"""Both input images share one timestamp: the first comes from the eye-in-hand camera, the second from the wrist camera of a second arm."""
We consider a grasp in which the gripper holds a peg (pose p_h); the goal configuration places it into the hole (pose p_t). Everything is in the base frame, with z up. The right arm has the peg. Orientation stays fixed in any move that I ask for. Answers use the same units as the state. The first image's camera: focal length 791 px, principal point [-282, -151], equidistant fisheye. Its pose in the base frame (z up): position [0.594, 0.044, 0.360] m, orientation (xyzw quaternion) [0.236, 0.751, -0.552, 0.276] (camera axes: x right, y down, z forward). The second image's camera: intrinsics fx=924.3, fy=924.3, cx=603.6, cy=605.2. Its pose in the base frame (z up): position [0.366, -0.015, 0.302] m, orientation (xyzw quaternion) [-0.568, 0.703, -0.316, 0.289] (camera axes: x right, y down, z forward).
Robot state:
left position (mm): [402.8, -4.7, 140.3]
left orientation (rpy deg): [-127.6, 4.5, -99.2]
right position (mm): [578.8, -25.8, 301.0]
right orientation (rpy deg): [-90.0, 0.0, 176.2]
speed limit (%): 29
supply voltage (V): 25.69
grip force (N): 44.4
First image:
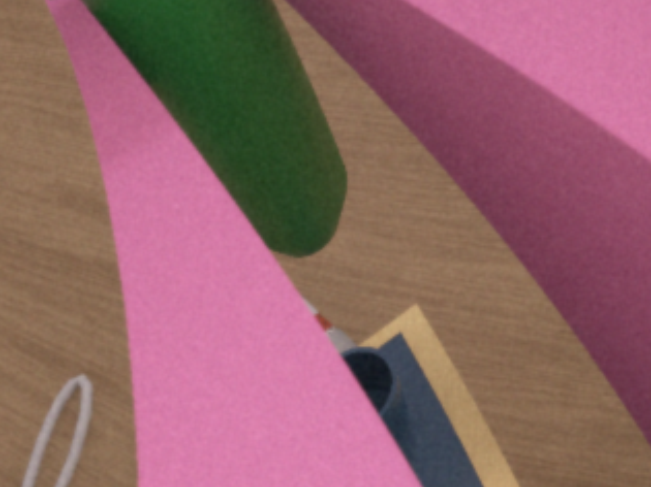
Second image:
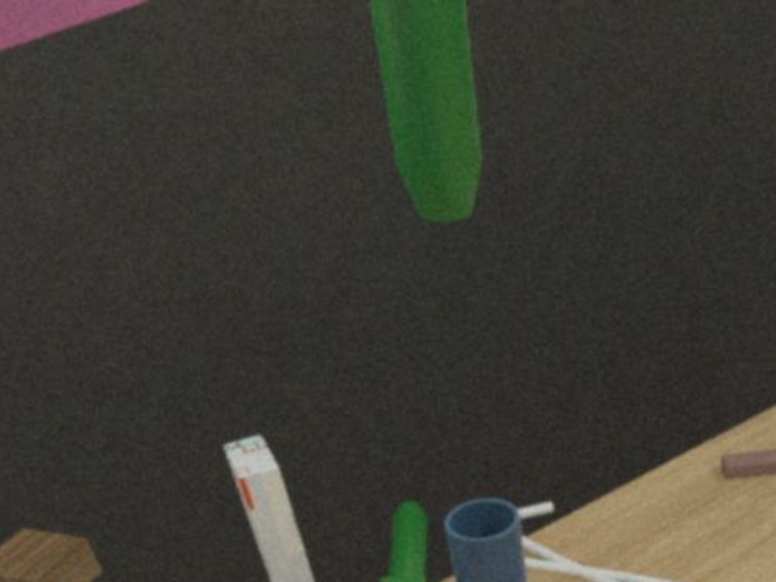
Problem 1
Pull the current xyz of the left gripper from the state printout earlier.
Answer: [402.8, -4.7, 140.3]

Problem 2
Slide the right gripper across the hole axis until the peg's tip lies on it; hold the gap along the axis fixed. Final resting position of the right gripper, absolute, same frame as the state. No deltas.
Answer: [584.5, -23.2, 301.0]

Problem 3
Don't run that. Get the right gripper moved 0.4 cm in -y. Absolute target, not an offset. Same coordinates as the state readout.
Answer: [578.8, -29.8, 301.0]
